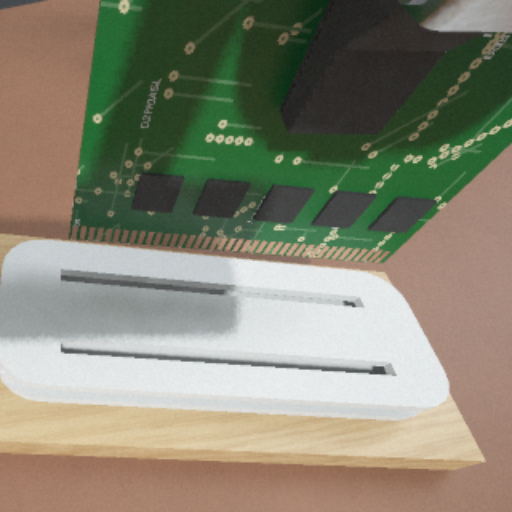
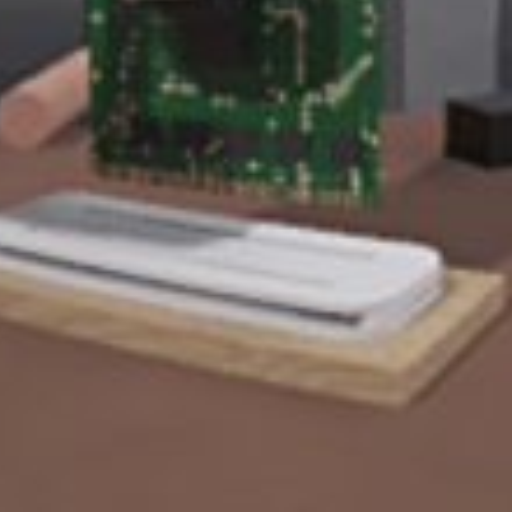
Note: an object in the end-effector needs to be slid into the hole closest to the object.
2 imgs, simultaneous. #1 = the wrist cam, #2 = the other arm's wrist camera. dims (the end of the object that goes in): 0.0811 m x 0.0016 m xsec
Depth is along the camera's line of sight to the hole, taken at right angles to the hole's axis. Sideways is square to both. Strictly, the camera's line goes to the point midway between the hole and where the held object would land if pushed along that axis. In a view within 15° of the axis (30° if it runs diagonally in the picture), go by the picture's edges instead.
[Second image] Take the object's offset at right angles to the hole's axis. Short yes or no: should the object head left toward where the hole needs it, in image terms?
Yes
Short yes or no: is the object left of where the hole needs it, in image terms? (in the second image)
No
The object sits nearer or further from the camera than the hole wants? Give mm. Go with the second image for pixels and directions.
Further, 4 mm.
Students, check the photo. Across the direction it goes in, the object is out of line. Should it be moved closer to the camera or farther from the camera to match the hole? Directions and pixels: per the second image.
Closer
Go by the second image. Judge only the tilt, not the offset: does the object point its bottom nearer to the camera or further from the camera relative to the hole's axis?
nearer
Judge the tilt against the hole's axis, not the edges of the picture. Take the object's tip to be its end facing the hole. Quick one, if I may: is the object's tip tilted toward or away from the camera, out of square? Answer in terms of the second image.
Toward
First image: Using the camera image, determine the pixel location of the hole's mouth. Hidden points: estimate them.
[218, 289]
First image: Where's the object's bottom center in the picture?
[230, 249]
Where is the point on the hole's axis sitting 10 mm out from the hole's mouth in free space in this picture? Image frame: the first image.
[238, 260]
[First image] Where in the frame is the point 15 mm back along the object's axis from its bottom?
[263, 194]
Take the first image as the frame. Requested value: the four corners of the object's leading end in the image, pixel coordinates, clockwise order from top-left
[76, 235], [373, 258], [376, 263], [76, 240]
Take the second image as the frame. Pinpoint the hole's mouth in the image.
[218, 232]
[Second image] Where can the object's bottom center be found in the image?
[227, 193]
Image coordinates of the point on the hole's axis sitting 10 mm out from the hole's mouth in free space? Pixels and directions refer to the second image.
[217, 193]
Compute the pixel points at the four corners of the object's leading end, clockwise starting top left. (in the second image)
[97, 177], [101, 176], [373, 208], [370, 210]
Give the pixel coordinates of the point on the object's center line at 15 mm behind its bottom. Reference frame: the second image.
[225, 134]
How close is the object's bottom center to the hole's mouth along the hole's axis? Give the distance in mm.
9 mm
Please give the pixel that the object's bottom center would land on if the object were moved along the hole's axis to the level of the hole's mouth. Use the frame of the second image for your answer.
[227, 227]
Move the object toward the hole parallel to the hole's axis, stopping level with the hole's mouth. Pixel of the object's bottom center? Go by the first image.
[214, 275]
